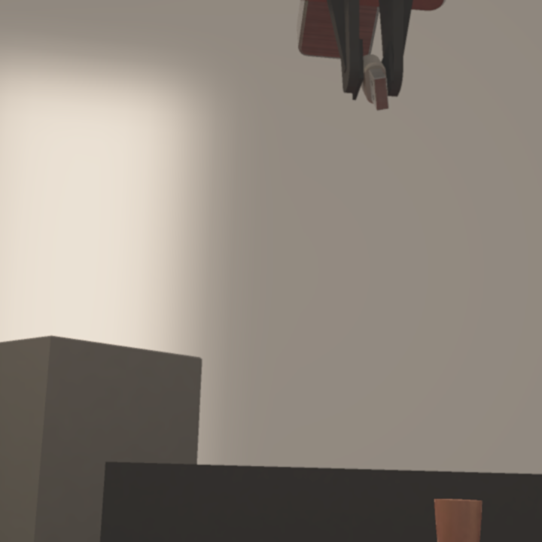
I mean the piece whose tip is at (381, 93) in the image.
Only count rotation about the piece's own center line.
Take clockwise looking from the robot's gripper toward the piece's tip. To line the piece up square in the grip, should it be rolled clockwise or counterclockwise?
Counterclockwise
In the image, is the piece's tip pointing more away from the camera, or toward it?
Toward
